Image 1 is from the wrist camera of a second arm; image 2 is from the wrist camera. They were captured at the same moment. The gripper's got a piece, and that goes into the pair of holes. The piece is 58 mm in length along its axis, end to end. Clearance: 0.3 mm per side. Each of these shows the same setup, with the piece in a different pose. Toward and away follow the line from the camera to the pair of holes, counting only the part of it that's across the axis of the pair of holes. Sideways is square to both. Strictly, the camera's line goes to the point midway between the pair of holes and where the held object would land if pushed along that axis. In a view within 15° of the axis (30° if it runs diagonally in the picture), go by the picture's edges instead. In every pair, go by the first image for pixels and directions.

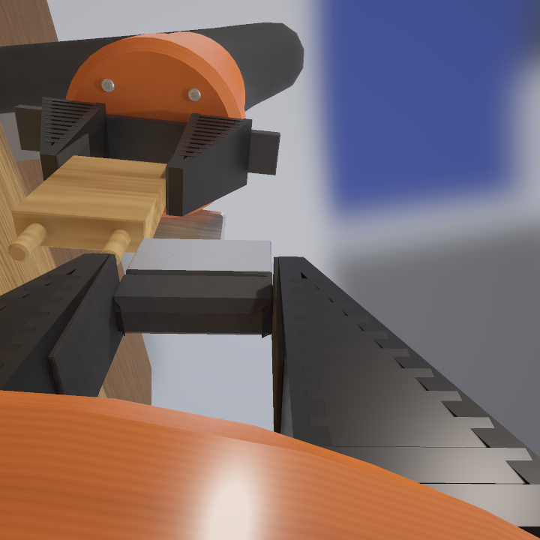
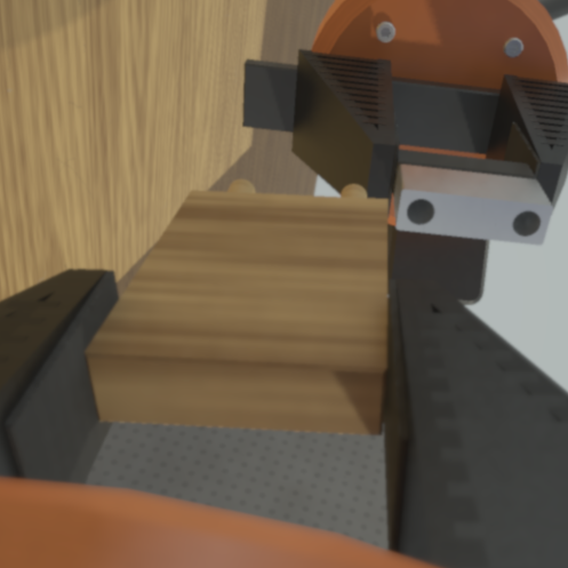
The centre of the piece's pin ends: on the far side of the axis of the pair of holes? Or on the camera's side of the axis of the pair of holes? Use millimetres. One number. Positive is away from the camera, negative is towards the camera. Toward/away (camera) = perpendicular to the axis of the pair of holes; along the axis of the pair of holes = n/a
18
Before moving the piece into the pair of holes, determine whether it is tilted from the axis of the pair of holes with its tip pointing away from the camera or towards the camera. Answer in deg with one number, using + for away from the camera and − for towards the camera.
-1
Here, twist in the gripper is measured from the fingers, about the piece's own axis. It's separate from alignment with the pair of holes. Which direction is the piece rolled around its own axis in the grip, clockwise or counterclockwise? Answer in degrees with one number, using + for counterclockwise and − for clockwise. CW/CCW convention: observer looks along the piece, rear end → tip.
0
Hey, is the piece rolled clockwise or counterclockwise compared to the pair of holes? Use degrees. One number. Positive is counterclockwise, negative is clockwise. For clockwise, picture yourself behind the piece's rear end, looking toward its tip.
5
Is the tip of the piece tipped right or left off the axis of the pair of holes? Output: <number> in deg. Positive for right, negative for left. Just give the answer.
2
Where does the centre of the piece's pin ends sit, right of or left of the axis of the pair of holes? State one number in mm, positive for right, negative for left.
-27
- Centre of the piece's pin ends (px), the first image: (63, 257)
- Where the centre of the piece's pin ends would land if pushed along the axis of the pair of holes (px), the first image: (60, 260)
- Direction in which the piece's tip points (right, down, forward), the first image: [0.04, 0.51, -0.86]

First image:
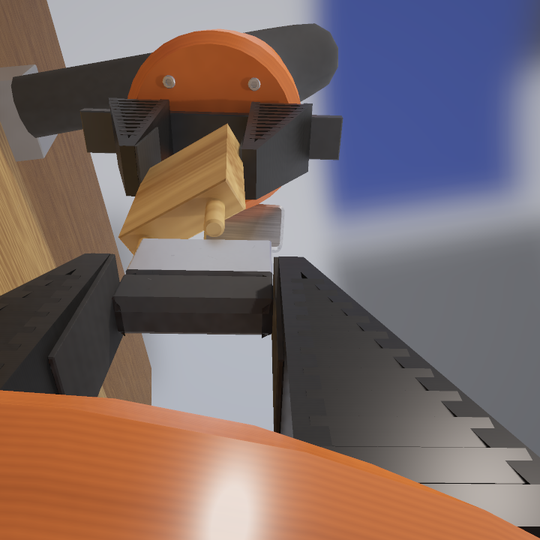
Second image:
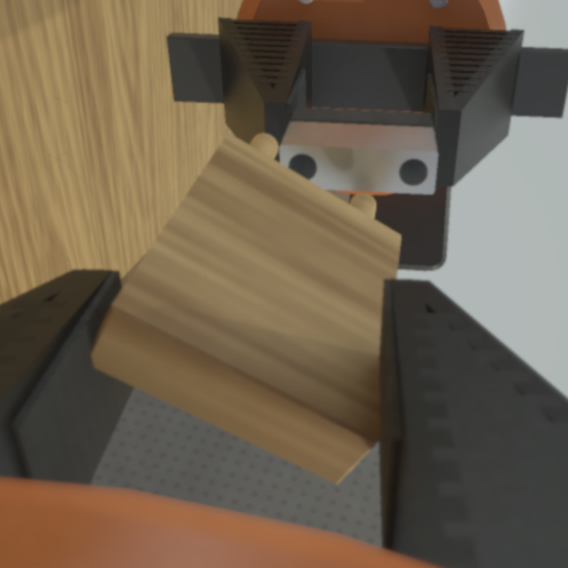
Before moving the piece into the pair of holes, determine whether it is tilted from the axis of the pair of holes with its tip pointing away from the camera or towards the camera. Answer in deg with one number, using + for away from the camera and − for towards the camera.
2
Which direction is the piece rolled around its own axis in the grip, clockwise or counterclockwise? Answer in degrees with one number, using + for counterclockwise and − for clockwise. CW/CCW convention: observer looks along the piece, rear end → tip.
-29
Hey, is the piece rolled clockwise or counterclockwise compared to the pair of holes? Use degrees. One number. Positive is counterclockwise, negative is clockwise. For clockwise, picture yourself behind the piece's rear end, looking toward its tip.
-30
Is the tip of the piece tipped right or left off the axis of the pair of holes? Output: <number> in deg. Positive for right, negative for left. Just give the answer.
4
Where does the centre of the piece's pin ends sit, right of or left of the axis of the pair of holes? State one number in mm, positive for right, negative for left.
-7
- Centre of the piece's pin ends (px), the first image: (176, 248)
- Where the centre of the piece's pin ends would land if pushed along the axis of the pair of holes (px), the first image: (174, 255)
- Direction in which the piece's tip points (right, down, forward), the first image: [0.07, 0.55, -0.83]

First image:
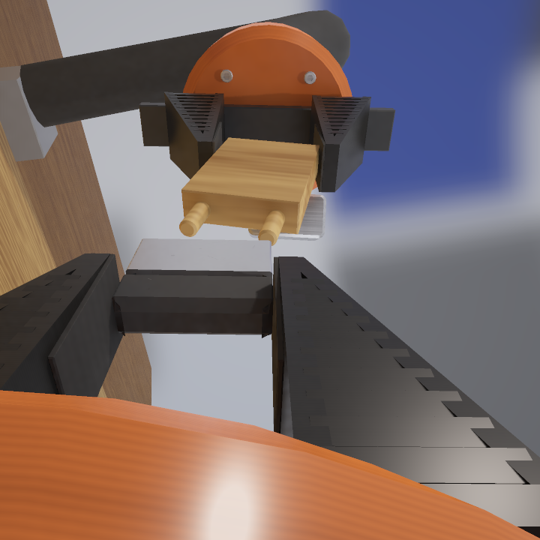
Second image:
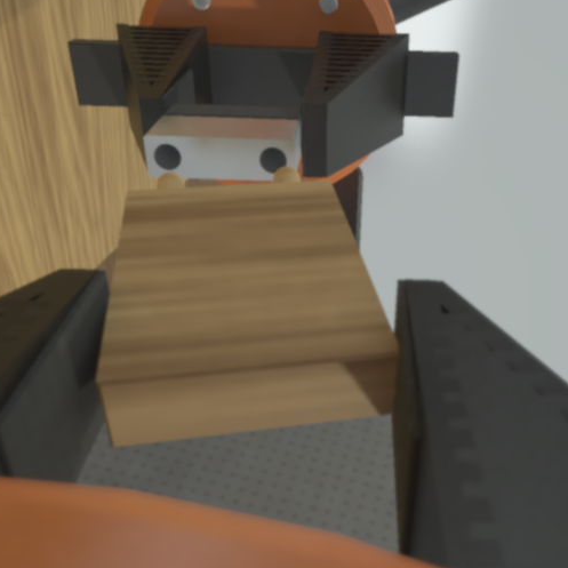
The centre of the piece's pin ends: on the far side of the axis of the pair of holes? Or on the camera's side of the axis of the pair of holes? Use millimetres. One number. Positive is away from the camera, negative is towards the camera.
-1
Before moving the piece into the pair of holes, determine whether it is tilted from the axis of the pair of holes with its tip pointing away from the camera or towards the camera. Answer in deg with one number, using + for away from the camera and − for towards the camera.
6
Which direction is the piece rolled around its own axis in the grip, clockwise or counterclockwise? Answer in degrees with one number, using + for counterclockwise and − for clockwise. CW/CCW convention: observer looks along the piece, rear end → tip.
0
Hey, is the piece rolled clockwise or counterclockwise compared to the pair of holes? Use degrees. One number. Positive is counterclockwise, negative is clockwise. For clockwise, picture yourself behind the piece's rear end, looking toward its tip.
0
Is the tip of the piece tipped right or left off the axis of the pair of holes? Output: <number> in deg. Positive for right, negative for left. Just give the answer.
-11
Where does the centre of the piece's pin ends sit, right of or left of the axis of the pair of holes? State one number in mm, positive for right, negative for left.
3
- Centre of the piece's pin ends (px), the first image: (226, 234)
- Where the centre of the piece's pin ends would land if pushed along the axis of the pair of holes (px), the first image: (223, 255)
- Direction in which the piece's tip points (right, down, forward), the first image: [-0.21, 0.54, -0.82]
